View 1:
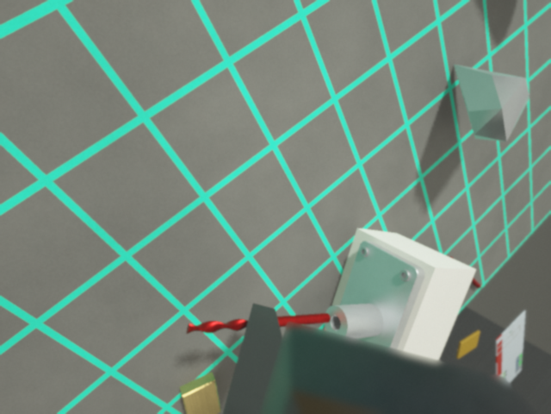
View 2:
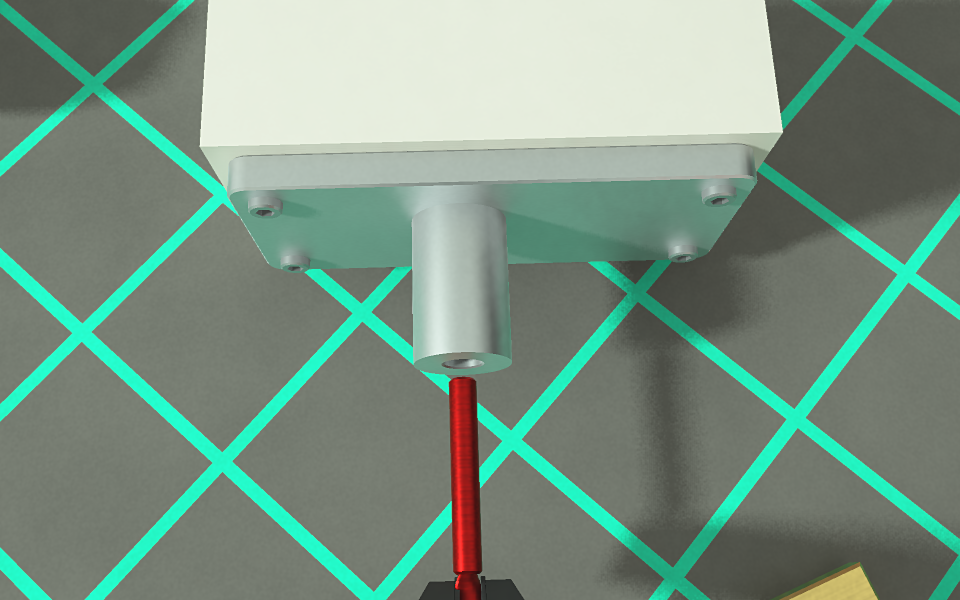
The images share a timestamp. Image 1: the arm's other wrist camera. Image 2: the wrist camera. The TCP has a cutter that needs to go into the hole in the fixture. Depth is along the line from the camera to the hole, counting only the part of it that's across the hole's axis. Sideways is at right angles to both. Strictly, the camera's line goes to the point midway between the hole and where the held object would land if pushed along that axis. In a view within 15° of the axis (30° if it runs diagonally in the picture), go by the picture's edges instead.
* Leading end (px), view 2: (462, 379)
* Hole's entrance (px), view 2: (462, 364)
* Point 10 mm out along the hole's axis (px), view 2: (464, 426)
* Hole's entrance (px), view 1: (335, 322)
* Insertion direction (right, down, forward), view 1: [0.84, 0.13, 0.52]
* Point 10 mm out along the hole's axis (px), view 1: (319, 324)
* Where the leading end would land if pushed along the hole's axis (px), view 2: (462, 369)
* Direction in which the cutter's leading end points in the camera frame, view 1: [0.84, 0.13, 0.52]
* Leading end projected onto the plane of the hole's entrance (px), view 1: (330, 317)

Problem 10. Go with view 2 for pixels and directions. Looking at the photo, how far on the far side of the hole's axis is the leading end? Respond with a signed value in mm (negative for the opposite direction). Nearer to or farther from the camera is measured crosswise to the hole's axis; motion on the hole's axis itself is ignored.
4.1

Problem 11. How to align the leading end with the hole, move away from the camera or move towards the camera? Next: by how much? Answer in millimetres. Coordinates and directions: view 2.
Towards, 4.1 mm
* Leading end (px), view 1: (327, 317)
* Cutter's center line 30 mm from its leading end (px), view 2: (467, 570)
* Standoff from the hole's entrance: 1.5 mm
